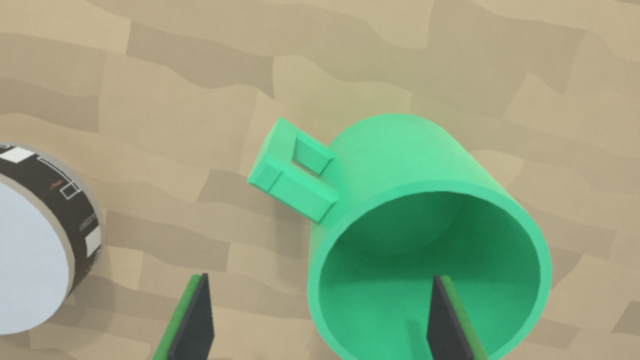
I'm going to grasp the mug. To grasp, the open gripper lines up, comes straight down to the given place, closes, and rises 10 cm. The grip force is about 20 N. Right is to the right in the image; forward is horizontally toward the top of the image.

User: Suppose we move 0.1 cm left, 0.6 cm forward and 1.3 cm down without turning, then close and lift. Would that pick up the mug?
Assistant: Yes
